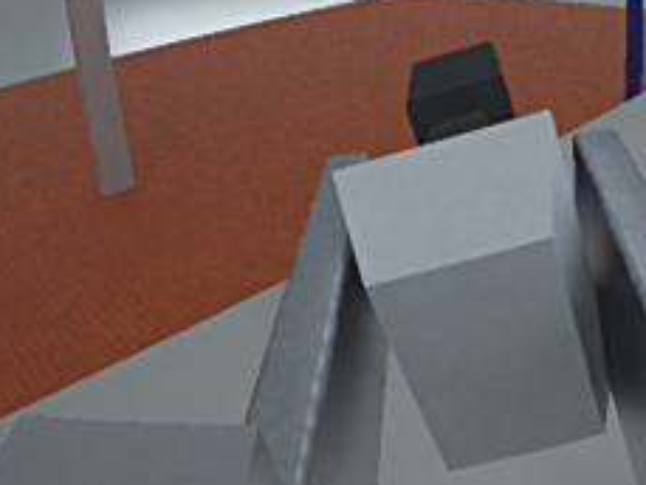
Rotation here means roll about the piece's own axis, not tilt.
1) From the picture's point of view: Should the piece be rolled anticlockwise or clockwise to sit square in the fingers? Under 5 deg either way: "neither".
clockwise
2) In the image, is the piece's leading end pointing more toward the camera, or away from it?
away
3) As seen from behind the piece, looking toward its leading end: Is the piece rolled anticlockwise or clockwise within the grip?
anticlockwise
